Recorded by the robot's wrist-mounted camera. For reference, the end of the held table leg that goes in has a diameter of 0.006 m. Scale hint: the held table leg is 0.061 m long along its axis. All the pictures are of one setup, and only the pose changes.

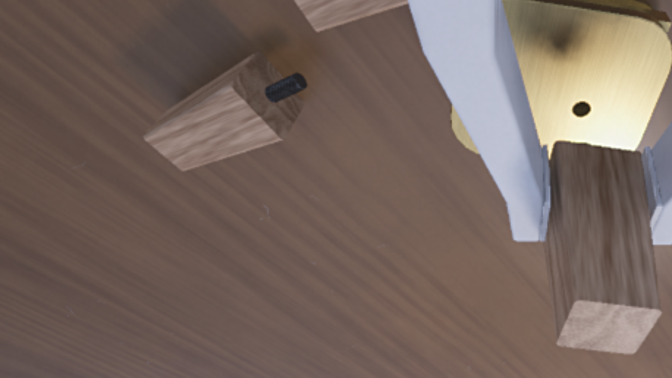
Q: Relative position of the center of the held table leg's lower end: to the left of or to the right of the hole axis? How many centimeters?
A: left, 0.13 cm
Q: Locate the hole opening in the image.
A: [581, 109]
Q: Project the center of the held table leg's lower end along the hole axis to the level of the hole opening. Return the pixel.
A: [577, 109]

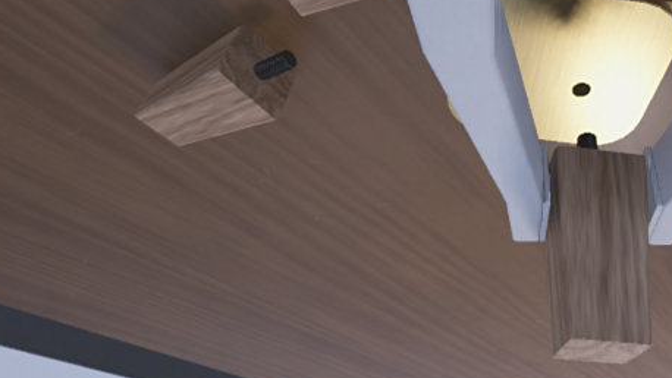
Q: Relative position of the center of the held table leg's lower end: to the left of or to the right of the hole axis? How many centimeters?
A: right, 0.02 cm
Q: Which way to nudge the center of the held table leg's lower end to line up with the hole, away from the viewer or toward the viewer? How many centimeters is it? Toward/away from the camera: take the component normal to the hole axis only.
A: away, 0.25 cm
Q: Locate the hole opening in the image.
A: [581, 89]
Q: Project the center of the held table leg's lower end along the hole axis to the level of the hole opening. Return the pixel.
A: [581, 83]

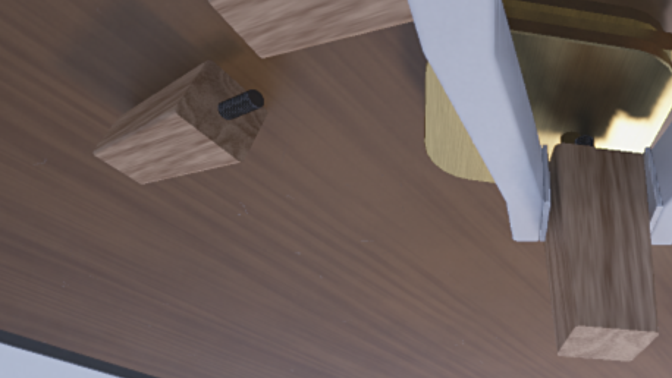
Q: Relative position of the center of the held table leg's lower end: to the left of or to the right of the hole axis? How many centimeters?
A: right, 0.39 cm
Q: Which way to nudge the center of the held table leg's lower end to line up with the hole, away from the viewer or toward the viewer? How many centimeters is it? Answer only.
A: toward, 0.12 cm
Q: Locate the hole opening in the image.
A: [570, 139]
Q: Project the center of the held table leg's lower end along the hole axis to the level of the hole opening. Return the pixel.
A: [584, 141]
